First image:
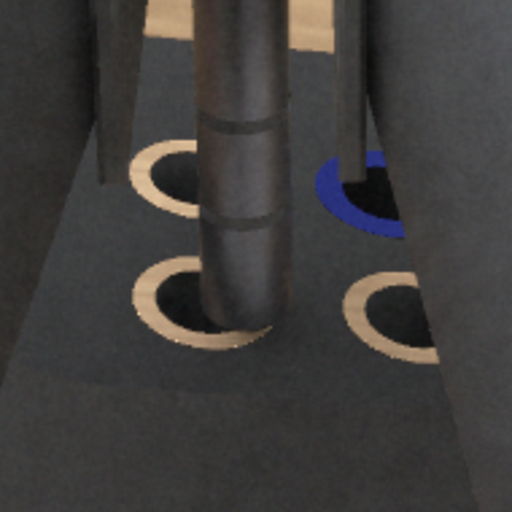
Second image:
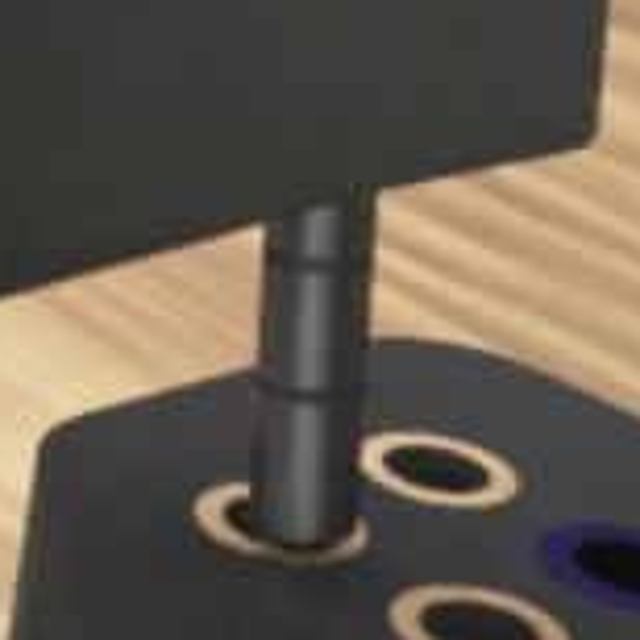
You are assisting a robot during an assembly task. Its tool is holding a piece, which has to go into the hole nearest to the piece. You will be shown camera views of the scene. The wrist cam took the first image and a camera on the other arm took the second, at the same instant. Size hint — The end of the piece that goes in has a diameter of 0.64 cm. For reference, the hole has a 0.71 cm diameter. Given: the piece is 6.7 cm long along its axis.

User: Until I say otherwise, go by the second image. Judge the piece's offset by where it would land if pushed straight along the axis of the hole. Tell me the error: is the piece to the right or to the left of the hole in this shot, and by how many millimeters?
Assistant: To the right, 1.4 millimeters
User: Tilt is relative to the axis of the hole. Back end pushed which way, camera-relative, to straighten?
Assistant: Toward the camera.
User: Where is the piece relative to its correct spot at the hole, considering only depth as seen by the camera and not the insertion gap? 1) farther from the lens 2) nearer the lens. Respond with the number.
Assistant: 2
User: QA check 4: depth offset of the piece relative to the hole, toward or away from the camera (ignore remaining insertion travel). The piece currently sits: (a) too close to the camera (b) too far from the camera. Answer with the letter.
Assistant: a
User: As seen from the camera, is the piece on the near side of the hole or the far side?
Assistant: near
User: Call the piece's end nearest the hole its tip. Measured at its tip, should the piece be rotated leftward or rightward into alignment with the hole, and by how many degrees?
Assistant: Leftward, 7°
